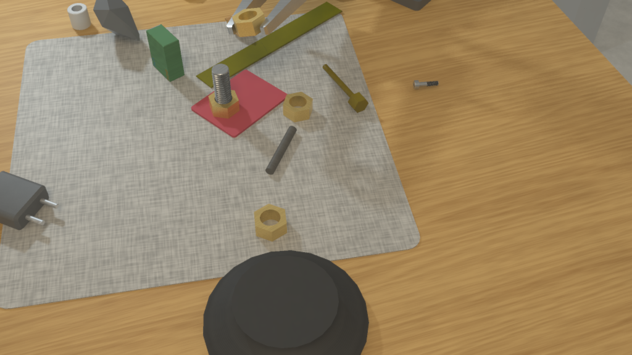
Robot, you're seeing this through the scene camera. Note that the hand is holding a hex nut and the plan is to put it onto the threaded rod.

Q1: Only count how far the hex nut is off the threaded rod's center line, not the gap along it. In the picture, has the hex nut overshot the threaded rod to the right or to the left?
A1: It has overshot to the right.

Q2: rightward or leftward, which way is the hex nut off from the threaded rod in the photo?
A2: rightward

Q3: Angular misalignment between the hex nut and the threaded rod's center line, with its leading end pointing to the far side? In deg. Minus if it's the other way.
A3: -11

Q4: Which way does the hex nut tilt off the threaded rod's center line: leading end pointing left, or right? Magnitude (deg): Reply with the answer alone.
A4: right, 11°

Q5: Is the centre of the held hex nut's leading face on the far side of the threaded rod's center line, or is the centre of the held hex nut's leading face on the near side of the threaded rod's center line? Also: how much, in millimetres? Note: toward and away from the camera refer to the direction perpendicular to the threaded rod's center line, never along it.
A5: far side, 7.6 mm

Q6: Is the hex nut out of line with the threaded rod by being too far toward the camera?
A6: No
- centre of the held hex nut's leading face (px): [251, 29]
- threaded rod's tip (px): [220, 68]
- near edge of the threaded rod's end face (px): [220, 74]
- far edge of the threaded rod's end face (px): [219, 63]
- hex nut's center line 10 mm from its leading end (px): [248, 19]
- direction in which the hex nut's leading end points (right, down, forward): [0.20, 0.76, 0.62]
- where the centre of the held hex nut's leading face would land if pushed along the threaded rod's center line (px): [253, 61]
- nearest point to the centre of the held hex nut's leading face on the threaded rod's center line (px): [216, 37]
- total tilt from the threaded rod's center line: 15°
